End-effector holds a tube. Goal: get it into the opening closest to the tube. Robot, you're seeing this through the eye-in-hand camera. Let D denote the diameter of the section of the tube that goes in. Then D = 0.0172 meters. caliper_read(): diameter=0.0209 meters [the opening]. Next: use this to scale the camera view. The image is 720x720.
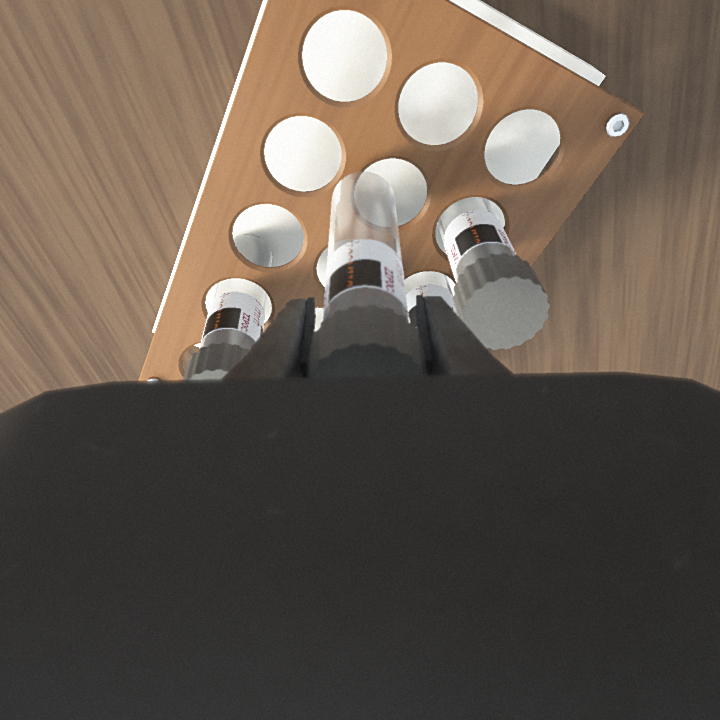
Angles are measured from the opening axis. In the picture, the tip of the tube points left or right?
right

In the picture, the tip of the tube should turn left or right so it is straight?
left

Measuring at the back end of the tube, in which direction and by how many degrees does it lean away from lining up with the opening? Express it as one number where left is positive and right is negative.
+3°

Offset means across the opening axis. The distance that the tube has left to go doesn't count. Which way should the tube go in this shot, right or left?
It should go right.

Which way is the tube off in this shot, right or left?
It's off to the left.

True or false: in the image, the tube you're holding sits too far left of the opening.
True

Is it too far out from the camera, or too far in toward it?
Too far in toward the camera, 2.8 mm.
